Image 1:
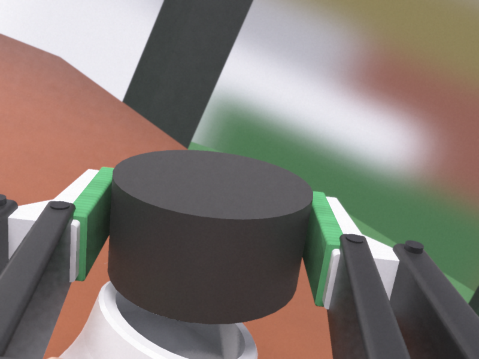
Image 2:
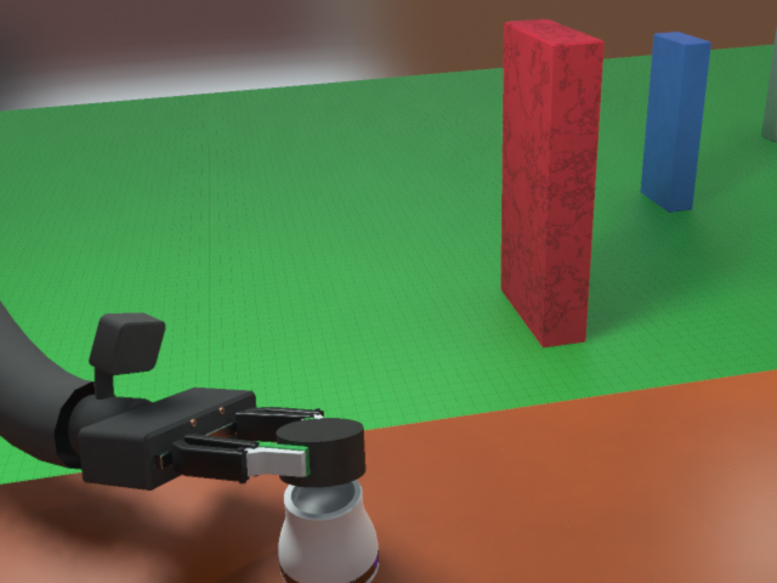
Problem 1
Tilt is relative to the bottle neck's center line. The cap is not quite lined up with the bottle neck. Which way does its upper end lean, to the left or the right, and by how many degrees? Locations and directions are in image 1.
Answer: To the left, 16°
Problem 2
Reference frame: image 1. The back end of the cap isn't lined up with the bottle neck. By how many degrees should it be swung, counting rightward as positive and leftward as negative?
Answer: +16°
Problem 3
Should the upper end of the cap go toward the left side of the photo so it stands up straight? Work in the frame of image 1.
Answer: No
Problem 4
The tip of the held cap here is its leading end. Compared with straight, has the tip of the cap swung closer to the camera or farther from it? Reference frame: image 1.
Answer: farther
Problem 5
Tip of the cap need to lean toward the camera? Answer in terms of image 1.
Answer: Yes
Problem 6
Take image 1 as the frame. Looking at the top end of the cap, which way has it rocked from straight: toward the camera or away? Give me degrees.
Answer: Toward the camera, 10°
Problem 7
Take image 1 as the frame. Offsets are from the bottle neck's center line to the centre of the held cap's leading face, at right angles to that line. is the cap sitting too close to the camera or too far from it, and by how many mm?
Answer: too far from the camera, 1 mm
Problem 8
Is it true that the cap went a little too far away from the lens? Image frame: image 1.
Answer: Yes
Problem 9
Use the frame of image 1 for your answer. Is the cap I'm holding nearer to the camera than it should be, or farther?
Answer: It's farther than it should be.
